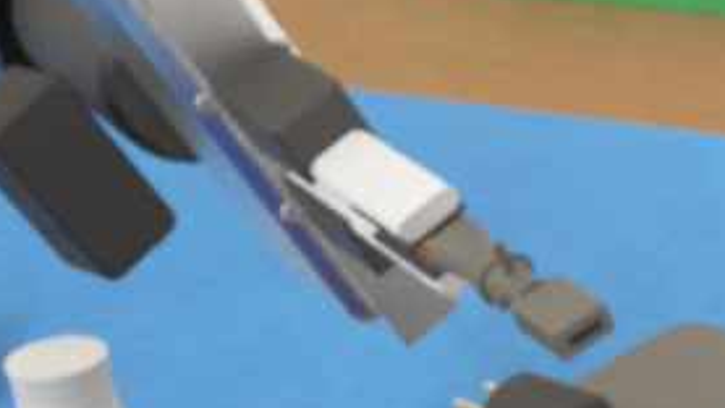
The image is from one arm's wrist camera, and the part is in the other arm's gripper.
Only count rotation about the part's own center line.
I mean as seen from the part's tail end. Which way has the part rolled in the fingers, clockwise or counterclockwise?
Counterclockwise
